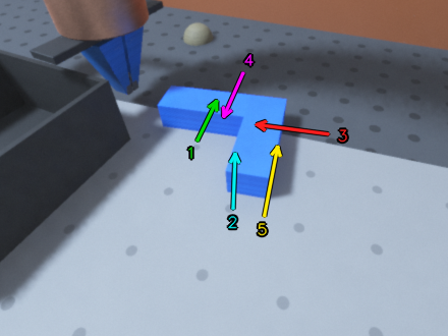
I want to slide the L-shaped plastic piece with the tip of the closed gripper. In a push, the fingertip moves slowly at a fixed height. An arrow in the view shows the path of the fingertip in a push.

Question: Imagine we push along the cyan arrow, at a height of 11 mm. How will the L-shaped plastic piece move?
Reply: It slides along with almost no turn.
